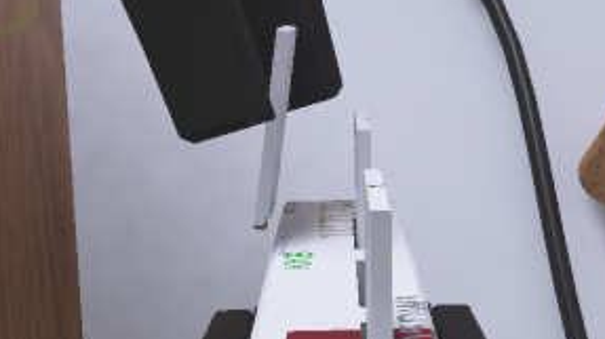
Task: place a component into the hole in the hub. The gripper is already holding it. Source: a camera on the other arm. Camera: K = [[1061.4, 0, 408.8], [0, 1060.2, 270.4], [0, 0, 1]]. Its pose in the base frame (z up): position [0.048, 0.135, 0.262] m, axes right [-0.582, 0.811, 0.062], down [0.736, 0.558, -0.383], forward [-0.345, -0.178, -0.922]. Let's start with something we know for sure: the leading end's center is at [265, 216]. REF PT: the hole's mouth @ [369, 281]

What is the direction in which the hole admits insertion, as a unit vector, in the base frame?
[0.62, 0.50, -0.60]
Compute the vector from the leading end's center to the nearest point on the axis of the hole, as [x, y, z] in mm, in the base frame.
[6.5, 26.2, 28.5]
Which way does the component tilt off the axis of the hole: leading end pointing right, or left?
Left
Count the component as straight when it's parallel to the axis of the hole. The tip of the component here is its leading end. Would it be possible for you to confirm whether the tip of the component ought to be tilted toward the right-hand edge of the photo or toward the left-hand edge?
It ought to be tilted toward the right-hand edge.
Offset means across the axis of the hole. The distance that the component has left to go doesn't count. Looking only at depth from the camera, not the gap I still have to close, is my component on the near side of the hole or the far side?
It's on the far side.
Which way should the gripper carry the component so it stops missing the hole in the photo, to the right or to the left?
It should carry it to the right.
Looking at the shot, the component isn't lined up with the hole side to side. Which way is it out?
Left
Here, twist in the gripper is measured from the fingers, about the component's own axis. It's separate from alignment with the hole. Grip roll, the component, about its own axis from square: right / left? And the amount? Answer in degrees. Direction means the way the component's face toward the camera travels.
Right, 21 deg
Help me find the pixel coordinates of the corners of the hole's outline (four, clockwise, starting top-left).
[355, 259], [378, 259], [386, 306], [359, 307]
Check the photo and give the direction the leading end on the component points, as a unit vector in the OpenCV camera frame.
[-0.15, 0.96, 0.23]
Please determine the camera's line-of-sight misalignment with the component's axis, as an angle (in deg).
78 deg
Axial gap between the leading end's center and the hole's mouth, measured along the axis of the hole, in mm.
2.5 mm
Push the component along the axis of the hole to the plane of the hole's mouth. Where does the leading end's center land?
[265, 230]
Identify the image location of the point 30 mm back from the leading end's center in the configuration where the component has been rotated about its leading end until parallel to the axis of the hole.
[257, 38]
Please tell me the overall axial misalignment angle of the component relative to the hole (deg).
9 deg
